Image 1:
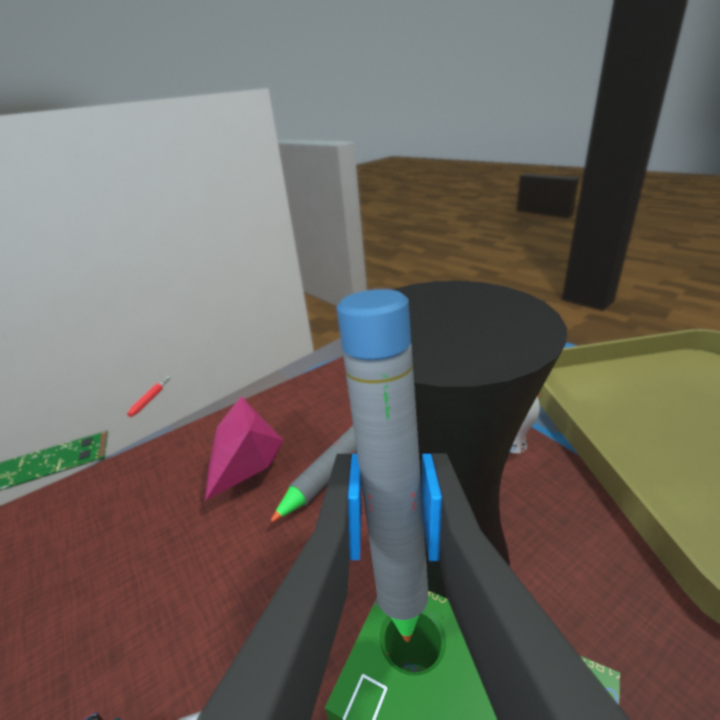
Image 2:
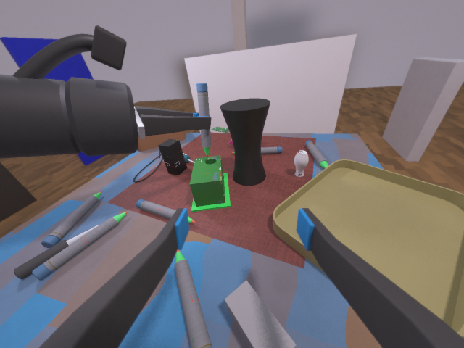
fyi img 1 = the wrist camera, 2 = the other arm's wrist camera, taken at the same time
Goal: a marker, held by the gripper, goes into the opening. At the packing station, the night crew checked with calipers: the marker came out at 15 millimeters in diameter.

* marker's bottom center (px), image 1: [407, 639]
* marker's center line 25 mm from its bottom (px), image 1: [401, 584]
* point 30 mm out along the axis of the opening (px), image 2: [207, 144]
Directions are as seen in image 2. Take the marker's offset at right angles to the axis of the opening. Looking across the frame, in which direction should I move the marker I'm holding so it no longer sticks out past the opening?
To the right.
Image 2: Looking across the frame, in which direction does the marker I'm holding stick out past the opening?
To the left.
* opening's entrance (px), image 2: [210, 160]
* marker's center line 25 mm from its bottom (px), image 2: [206, 143]
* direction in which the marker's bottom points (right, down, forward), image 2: [0.01, 0.88, 0.47]
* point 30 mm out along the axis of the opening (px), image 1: [409, 586]
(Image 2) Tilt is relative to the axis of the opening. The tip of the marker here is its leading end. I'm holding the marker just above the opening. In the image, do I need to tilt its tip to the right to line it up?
Yes
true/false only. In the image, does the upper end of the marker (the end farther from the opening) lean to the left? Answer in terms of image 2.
false
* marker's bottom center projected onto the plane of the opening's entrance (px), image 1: [408, 650]
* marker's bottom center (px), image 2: [207, 157]
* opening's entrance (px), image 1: [412, 637]
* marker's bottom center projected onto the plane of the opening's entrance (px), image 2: [208, 161]
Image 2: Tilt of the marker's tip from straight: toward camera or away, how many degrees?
Toward, 4°
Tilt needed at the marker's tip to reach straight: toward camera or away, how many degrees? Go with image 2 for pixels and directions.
Away, 4°
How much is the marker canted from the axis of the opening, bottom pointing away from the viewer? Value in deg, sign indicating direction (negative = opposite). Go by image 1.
-7
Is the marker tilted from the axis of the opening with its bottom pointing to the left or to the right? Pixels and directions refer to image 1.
right
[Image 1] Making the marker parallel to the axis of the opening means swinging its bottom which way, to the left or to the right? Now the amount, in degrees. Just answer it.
2° left
